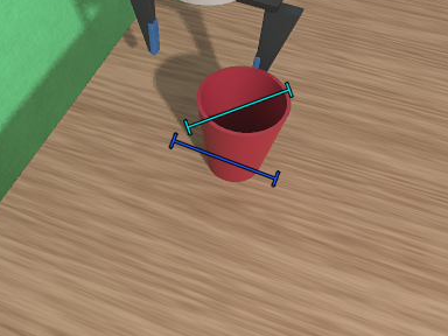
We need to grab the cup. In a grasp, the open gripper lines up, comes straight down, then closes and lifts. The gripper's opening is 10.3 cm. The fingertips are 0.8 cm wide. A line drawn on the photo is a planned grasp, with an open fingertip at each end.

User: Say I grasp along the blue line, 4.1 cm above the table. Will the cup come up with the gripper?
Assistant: No.
